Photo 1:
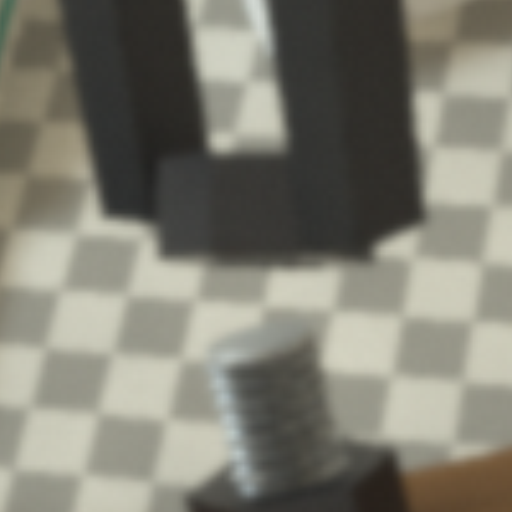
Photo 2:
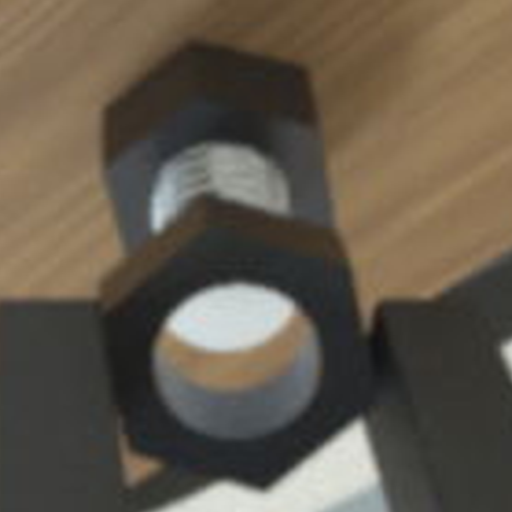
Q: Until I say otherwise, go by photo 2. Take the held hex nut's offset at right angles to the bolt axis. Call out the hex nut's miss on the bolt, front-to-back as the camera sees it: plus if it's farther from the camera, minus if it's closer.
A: -4 mm
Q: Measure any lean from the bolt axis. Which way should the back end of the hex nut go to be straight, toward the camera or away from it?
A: Away from the camera, by 22°.
